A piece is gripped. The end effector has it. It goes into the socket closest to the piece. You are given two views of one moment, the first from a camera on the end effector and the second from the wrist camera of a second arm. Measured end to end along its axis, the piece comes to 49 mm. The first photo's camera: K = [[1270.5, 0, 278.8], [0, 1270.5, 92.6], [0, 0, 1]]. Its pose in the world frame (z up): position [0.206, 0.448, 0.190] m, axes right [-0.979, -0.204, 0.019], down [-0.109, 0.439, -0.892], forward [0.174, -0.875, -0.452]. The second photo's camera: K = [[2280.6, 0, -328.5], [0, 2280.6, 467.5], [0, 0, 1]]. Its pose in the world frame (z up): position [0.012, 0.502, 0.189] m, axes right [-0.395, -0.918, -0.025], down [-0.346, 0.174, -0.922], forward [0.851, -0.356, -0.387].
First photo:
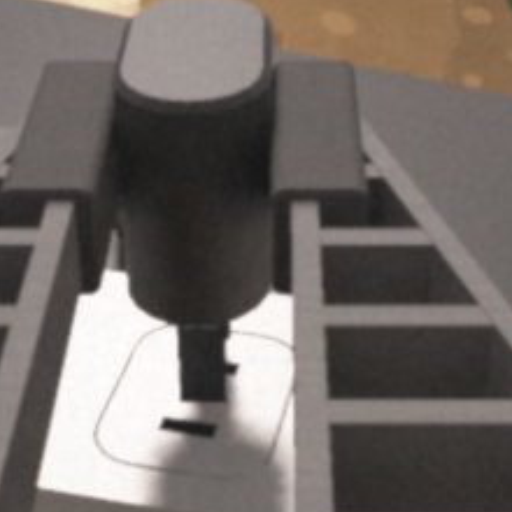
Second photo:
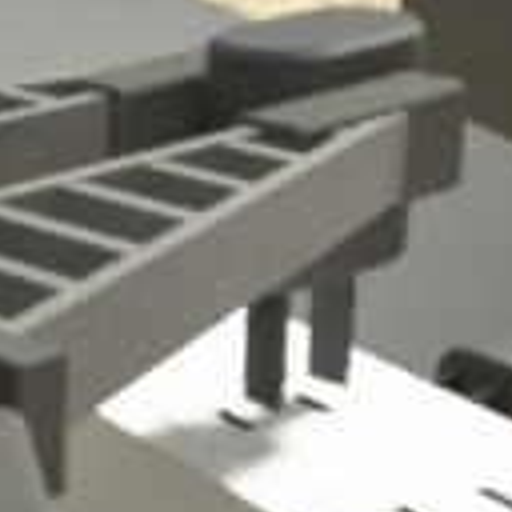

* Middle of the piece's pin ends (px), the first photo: (206, 368)
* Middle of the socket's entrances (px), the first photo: (200, 395)
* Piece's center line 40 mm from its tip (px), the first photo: (197, 111)
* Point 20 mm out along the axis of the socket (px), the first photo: (199, 272)
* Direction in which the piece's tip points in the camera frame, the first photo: [0.00, 0.88, 0.47]
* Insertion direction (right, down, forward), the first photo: [-0.02, 0.89, 0.45]
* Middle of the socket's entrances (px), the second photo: (273, 410)
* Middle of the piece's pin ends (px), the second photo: (295, 394)
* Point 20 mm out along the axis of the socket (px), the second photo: (285, 267)
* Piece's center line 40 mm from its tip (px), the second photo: (311, 99)
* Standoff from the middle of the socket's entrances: 2 mm
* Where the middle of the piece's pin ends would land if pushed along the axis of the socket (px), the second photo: (294, 406)
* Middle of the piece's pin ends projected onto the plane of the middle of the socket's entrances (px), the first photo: (206, 378)

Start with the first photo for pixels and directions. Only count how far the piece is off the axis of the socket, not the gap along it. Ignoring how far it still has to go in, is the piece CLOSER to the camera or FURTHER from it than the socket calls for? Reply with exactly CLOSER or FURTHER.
FURTHER

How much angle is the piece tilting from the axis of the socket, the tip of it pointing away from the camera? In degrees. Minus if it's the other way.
1

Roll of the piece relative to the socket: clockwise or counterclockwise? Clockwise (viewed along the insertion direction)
Counterclockwise

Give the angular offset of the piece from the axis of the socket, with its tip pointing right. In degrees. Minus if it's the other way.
1

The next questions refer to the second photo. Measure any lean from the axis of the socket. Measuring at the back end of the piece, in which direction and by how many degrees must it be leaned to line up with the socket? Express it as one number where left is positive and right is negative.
-2°

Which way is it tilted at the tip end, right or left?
right

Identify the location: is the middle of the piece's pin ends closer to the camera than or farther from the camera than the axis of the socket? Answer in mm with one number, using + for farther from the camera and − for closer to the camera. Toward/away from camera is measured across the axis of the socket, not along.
2

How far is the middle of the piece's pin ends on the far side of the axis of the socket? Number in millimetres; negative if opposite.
2
